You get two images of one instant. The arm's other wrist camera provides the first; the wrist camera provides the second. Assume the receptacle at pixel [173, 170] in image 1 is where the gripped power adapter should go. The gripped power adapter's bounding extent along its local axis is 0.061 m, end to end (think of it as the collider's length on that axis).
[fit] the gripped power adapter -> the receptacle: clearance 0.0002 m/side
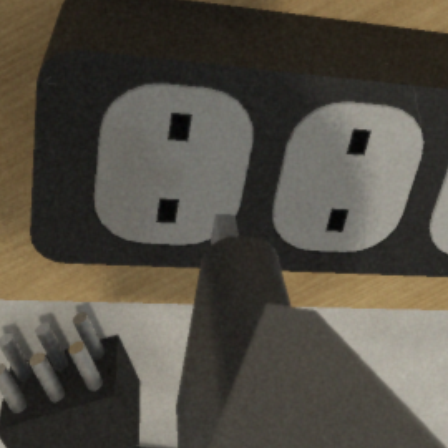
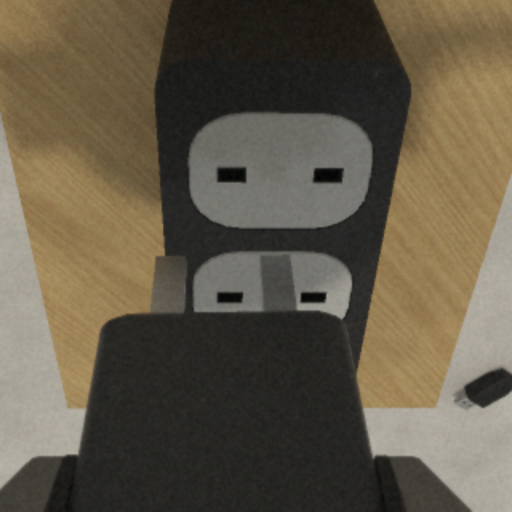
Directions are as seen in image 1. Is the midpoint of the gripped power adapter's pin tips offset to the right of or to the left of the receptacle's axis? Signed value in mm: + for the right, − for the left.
+6.6
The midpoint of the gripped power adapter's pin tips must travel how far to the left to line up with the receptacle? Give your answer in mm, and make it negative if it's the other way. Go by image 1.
+6.6
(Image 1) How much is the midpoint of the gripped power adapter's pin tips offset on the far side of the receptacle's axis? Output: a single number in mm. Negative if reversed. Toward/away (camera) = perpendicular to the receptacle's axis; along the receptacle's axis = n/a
+14.5
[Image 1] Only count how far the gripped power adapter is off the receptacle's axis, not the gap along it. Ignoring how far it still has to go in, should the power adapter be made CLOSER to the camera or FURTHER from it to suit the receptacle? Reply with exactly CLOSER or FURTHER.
CLOSER
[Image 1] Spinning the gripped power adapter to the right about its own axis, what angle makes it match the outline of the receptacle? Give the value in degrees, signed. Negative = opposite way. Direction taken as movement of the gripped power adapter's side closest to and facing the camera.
0.0
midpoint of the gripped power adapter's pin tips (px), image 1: (214,268)
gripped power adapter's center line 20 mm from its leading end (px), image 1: (224,339)
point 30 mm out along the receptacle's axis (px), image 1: (179,259)
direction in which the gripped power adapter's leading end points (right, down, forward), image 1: [-0.17, -0.43, 0.89]
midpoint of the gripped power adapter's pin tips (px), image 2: (223,260)
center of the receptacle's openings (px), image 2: (280,175)
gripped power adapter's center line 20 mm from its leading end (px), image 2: (224,338)
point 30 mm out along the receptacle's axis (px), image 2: (289,274)
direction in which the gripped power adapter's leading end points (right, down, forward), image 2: [-0.04, -0.56, 0.82]
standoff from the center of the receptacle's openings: 17.2 mm
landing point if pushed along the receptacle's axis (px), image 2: (223,206)
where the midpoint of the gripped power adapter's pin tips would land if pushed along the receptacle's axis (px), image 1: (207,219)
